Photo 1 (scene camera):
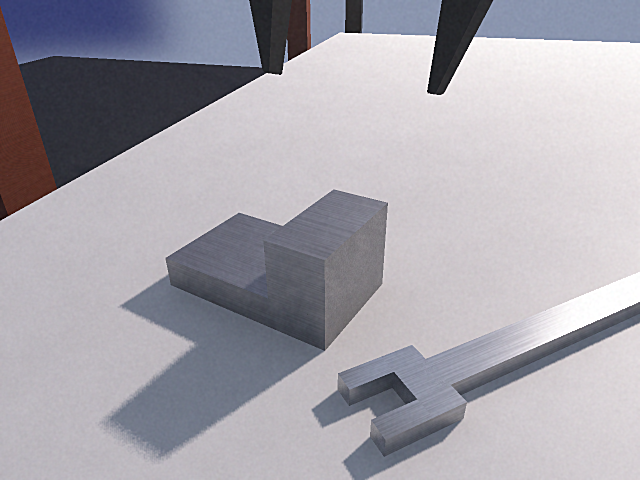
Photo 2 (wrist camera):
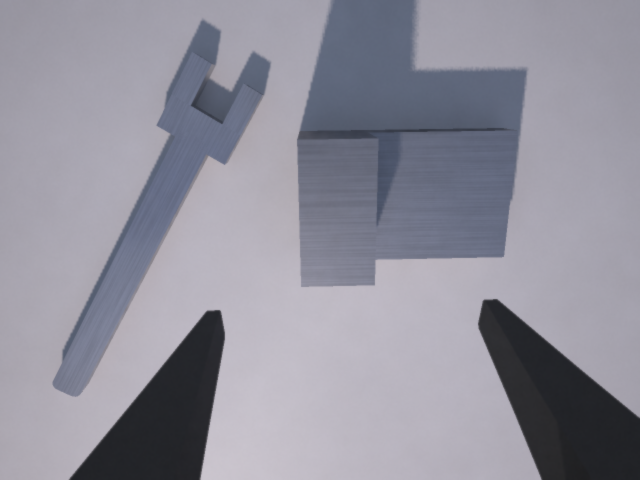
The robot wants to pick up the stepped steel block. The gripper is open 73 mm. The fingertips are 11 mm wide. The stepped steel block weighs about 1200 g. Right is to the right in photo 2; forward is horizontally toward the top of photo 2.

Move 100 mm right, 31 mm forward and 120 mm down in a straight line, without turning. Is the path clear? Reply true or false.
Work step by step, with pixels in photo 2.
Path of the gripper's tip: (352, 317) to (525, 154)
Height above the table: 107 mm to -13 mm
After 76 mm, a finger hits the stepped steel block at (361, 228).
Answer: false
